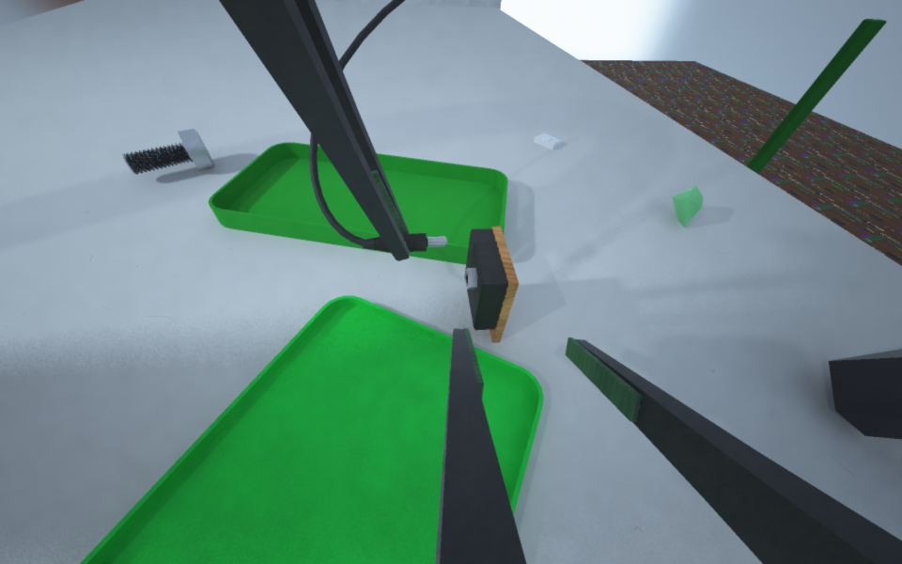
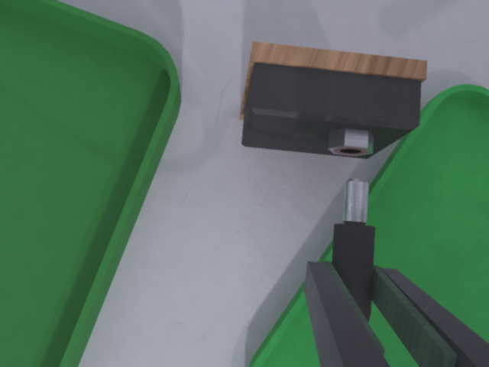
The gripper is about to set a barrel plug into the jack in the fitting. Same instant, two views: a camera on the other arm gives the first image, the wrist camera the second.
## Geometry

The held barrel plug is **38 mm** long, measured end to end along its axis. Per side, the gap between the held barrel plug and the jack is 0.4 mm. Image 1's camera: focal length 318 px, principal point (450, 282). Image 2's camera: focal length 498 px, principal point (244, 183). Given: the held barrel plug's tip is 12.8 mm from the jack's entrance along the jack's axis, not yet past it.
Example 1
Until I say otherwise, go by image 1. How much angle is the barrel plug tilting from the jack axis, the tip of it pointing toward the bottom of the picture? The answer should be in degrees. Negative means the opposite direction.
0
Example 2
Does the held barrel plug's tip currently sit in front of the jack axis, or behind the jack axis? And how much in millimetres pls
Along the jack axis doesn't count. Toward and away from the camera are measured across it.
14.6 mm in front
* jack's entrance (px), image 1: (467, 278)
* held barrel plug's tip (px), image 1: (446, 241)
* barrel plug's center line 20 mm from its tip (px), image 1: (409, 242)
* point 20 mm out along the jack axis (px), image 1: (433, 280)
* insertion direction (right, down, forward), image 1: [0.99, -0.04, 0.11]
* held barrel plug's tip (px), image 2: (357, 179)
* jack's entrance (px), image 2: (350, 151)
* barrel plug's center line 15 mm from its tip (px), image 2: (353, 242)
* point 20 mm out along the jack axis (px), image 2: (346, 219)
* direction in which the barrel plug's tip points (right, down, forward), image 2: [0.09, -0.99, 0.14]
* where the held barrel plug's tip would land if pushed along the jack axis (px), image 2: (360, 127)
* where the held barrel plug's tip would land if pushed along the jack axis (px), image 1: (470, 240)
